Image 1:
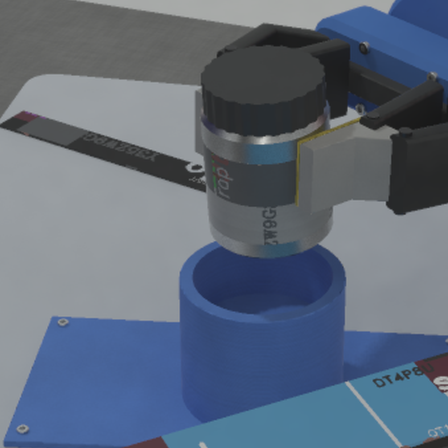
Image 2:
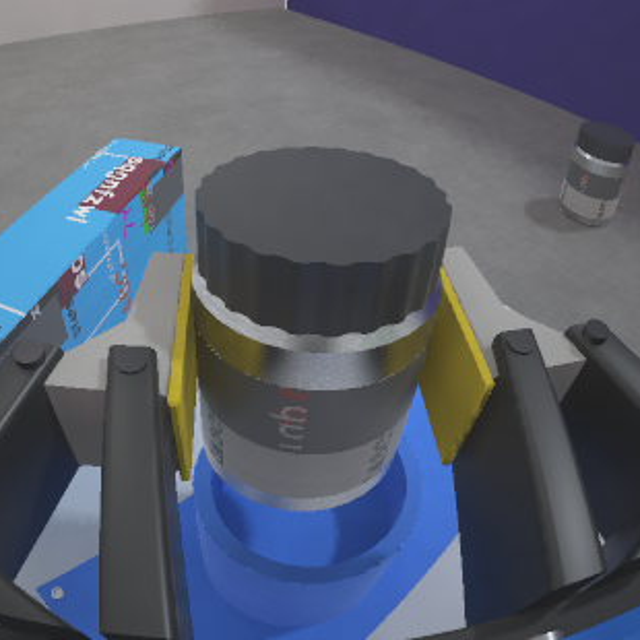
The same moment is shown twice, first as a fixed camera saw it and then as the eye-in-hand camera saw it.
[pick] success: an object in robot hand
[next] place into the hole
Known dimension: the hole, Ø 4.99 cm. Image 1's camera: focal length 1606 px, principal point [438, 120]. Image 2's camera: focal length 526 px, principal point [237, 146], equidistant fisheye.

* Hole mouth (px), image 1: [263, 275]
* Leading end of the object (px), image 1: [271, 226]
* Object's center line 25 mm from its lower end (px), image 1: [268, 165]
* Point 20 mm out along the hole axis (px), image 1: [263, 226]
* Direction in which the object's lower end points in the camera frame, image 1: [0.00, 0.86, 0.50]
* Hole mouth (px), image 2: [310, 478]
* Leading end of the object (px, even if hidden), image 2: [299, 434]
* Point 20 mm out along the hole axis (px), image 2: [318, 438]
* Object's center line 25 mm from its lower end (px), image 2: [309, 357]
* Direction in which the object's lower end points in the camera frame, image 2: [0.00, 0.93, 0.36]
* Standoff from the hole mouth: 22 mm
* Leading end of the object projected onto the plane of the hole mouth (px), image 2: [292, 479]
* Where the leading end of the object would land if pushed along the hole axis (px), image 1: [271, 280]
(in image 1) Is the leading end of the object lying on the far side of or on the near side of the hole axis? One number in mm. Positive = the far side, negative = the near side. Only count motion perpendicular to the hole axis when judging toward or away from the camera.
-3
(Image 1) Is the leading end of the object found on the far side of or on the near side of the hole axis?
Near side
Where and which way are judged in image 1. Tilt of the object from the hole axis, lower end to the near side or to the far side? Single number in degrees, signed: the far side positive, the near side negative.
+3
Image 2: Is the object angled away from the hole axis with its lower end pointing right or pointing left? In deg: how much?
1 deg right
